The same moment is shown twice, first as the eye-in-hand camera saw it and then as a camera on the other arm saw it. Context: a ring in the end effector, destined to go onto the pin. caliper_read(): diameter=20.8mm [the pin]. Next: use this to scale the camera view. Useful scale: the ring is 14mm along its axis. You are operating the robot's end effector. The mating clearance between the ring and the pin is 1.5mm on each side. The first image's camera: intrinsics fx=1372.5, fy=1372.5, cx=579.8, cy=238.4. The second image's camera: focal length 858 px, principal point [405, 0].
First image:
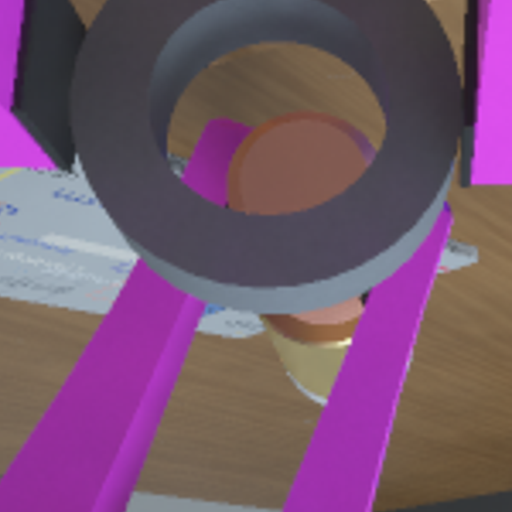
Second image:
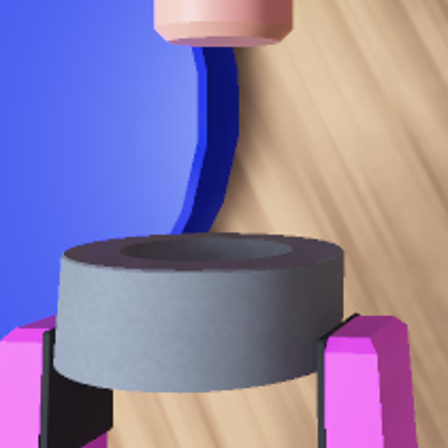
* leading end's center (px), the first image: [279, 142]
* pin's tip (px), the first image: [304, 179]
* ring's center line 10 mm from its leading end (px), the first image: [273, 112]
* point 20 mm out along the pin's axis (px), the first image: [290, 128]
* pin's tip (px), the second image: [225, 42]
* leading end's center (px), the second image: [207, 248]
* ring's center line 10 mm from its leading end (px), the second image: [204, 322]
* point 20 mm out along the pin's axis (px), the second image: [224, 175]
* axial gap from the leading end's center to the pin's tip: 30 mm
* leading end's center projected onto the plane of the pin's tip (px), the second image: [210, 39]
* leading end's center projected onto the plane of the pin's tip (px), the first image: [301, 217]
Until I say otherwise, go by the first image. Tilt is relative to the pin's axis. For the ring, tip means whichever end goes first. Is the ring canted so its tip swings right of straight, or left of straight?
Left
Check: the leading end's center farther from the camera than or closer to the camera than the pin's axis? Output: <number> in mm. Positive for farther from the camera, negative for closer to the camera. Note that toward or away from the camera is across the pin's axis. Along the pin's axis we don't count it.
-5
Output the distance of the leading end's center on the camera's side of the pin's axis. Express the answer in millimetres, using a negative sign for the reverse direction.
+5
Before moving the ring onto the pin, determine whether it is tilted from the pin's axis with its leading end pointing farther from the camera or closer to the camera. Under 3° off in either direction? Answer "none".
none
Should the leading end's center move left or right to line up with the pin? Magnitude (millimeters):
right, 2 mm
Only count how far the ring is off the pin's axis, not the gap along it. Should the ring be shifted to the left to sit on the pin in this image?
No
